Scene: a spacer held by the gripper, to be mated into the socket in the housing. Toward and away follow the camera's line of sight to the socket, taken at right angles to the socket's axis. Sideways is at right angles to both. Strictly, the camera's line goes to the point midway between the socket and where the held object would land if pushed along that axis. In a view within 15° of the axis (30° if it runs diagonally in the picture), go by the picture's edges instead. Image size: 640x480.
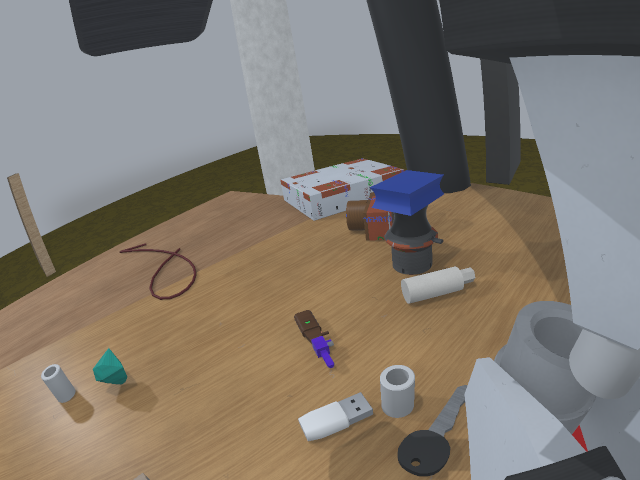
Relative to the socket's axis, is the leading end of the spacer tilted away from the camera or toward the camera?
away
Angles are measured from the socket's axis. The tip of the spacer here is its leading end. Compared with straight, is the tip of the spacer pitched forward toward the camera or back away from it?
The tip is pitched back away from the camera.
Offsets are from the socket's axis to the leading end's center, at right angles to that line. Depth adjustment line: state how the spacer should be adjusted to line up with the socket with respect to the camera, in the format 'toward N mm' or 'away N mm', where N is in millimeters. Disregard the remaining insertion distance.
away 8 mm
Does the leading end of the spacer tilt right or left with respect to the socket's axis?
left
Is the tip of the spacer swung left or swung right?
It's swung left.
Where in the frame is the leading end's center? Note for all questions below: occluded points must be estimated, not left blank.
(601, 368)
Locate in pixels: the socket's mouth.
(567, 332)
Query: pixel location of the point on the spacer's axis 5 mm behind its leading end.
(613, 349)
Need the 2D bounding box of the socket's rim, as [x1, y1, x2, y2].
[536, 312, 597, 356]
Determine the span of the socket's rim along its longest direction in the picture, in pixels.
65 px
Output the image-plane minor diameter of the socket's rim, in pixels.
38 px
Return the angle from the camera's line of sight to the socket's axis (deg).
58.3°
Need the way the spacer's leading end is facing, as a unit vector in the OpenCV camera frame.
[0.03, 0.87, 0.49]
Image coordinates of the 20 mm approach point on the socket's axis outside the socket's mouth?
(598, 248)
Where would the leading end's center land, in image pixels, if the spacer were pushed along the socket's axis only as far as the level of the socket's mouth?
(598, 374)
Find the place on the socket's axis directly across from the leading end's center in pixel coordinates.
(569, 327)
